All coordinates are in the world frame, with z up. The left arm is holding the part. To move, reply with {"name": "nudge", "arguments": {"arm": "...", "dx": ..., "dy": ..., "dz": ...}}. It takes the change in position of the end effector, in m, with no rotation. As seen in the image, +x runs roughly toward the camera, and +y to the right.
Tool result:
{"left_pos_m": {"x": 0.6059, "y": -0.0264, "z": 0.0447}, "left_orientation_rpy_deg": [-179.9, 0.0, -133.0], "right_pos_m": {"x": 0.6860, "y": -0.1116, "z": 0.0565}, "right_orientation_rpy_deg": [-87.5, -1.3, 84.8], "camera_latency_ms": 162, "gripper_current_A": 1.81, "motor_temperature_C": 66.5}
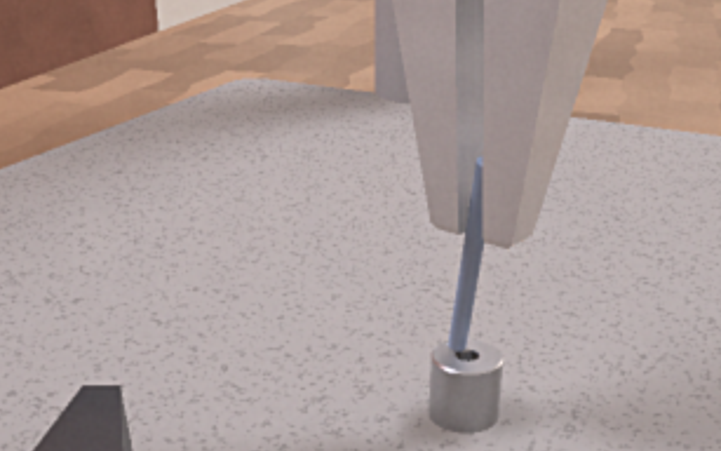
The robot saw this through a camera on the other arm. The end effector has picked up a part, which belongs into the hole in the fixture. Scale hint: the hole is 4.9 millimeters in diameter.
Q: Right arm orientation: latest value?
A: [-87.5, -1.3, 84.8]

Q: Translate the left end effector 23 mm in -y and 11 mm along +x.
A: {"name": "nudge", "arguments": {"arm": "left", "dx": 0.0110, "dy": -0.0230, "dz": 0.0000}}

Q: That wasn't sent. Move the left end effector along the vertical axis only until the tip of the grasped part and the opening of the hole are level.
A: {"name": "nudge", "arguments": {"arm": "left", "dx": 0.0000, "dy": 0.0000, "dz": -0.0005}}
